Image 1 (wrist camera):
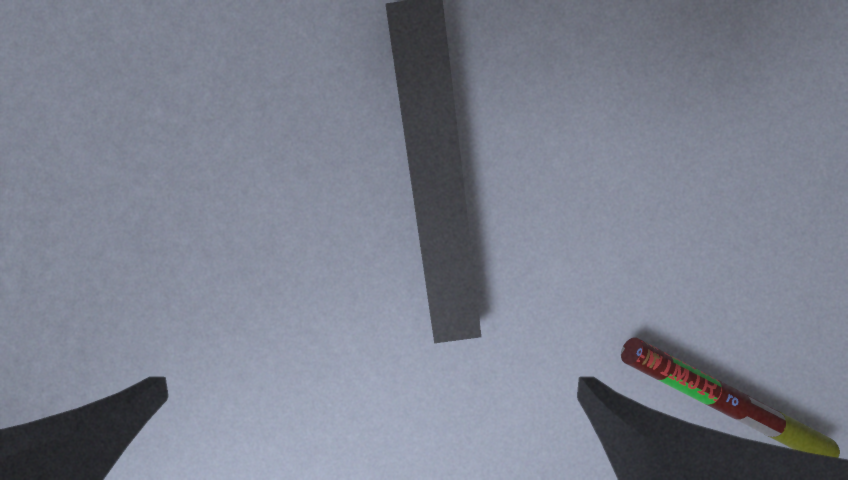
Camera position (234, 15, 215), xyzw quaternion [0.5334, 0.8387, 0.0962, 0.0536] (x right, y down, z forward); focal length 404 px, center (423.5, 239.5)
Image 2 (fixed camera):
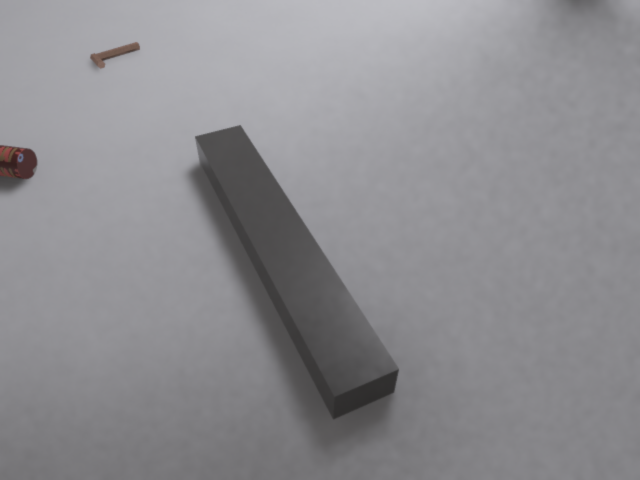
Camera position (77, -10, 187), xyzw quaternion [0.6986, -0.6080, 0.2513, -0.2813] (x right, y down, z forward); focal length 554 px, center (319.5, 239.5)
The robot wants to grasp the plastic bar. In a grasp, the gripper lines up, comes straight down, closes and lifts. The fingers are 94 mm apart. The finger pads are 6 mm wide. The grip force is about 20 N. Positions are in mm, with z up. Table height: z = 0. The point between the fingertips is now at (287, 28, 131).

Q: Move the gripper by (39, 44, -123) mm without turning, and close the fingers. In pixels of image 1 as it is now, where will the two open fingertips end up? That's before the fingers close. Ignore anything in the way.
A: (357, 346) and (526, 346)

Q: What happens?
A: The fingers miss it, and close on air.

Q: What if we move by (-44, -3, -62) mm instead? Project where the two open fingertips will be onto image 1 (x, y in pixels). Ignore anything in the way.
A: (303, 183) and (566, 185)

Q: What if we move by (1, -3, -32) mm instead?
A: (220, 324) and (527, 324)

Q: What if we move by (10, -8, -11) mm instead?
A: (151, 383) and (515, 382)
